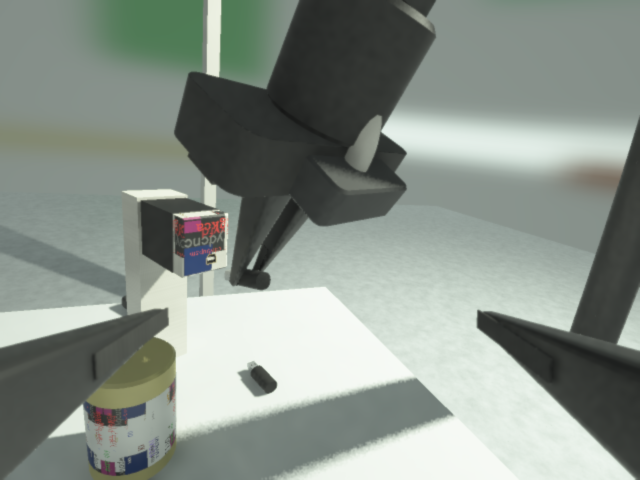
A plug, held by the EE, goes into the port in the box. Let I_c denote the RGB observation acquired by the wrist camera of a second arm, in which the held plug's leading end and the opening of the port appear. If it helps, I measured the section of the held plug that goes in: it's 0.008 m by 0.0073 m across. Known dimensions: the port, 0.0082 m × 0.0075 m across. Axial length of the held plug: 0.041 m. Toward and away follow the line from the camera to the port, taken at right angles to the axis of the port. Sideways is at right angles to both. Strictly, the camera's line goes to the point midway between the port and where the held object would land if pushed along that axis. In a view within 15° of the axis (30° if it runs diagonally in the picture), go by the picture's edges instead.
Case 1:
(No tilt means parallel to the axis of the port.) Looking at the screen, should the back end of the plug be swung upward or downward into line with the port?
downward
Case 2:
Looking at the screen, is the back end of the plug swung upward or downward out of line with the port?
upward
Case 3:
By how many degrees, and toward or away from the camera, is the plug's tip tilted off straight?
6 degrees, away from the camera.
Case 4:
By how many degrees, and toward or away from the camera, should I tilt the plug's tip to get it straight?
6 degrees, toward the camera.
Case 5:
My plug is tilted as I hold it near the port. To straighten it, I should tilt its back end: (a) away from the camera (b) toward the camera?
a
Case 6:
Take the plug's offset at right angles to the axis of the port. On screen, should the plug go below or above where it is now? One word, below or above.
above
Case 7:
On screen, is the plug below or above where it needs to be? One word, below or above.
below
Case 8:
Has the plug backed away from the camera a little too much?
Yes
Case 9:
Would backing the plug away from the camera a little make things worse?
Yes
